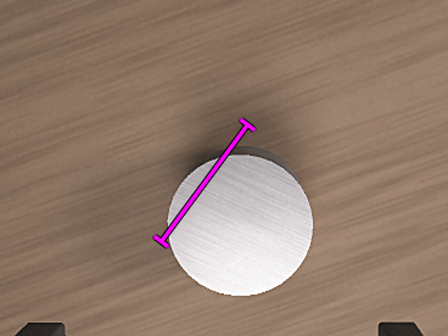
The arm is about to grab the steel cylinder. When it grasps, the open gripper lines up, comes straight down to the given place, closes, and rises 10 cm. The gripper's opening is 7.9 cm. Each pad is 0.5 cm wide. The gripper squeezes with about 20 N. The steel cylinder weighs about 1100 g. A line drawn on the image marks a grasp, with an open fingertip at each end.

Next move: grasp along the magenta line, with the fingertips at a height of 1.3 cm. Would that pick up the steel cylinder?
No
